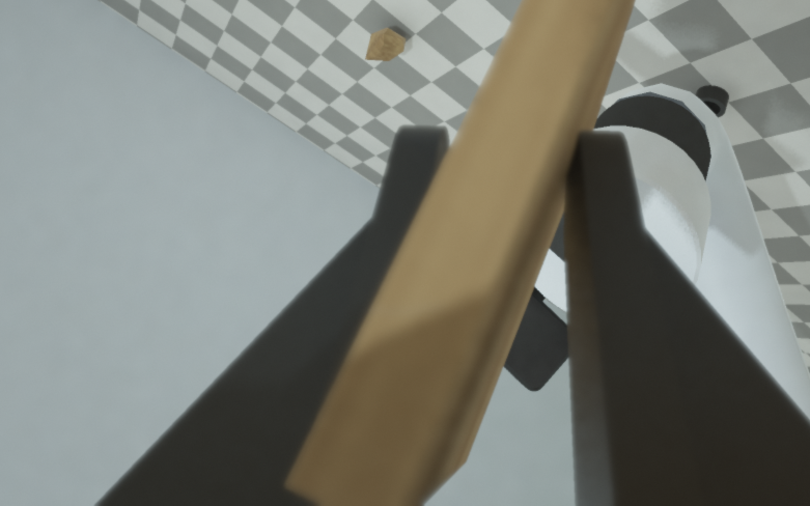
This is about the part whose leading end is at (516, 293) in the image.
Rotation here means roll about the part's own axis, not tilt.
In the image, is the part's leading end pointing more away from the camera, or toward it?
Away
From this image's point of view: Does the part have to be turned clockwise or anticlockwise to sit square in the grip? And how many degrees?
20° anticlockwise
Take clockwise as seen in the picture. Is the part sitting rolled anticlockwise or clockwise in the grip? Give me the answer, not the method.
Clockwise
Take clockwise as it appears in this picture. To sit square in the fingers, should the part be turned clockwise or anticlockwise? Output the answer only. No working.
Anticlockwise
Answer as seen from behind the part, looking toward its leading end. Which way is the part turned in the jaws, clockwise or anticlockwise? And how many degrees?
20° clockwise
